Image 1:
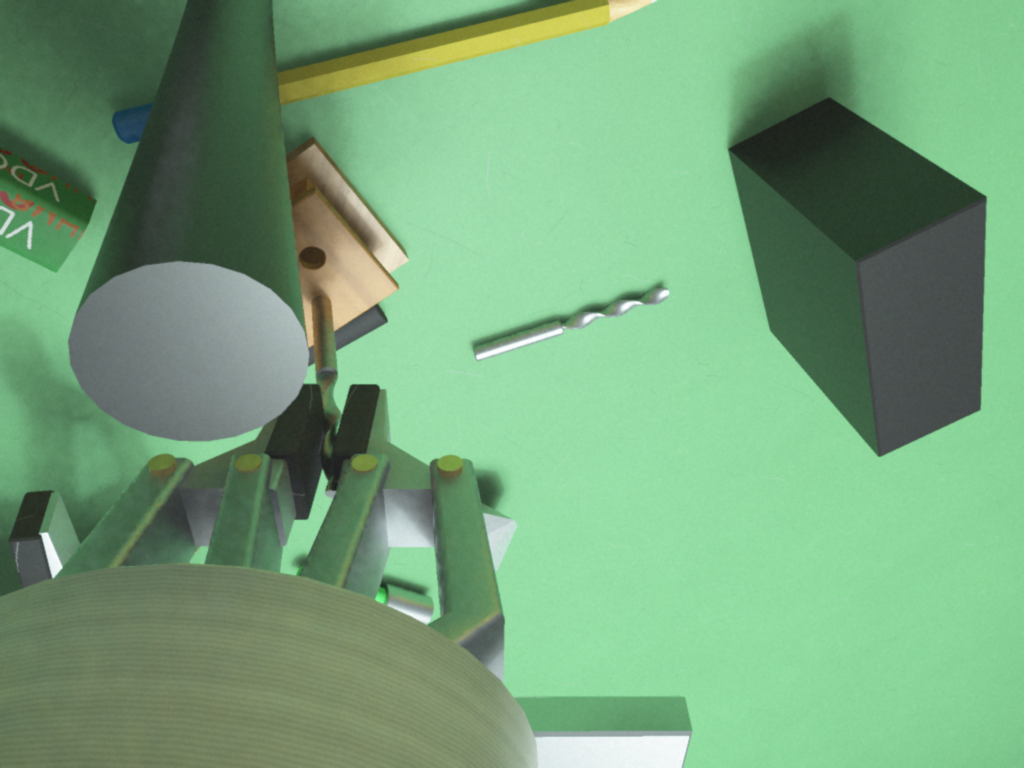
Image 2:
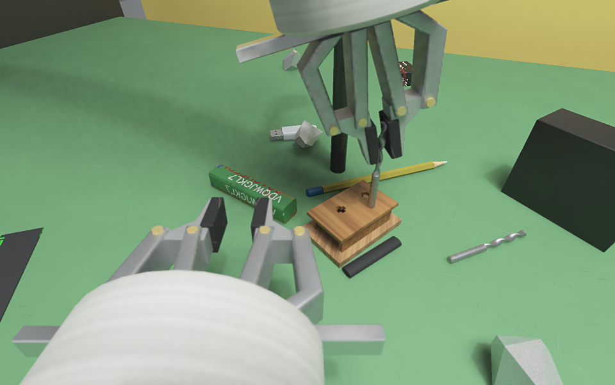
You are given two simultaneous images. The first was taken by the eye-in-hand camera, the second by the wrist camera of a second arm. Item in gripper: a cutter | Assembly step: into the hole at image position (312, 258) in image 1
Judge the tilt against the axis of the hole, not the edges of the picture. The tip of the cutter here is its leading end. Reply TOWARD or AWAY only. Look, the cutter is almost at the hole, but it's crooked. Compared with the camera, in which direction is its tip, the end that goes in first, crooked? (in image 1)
TOWARD
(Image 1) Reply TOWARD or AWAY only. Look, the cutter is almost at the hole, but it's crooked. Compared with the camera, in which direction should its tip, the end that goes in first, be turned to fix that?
AWAY
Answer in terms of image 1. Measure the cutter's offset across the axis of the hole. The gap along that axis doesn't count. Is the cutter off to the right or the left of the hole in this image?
The right
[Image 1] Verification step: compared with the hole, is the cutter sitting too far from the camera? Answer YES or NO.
YES
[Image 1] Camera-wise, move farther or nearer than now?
Nearer
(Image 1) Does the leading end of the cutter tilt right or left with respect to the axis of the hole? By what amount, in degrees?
Right, 1.0°
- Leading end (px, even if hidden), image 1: [321, 302]
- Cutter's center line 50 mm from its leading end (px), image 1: [332, 444]
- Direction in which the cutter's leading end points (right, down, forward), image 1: [-0.22, -0.66, 0.72]
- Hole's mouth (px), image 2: [365, 194]
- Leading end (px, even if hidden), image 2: [371, 206]
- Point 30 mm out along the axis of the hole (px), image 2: [370, 159]
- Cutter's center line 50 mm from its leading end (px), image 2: [380, 144]
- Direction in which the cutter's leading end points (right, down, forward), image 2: [0.02, 0.72, 0.70]
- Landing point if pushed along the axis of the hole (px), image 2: [371, 206]
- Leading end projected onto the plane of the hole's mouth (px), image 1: [321, 302]
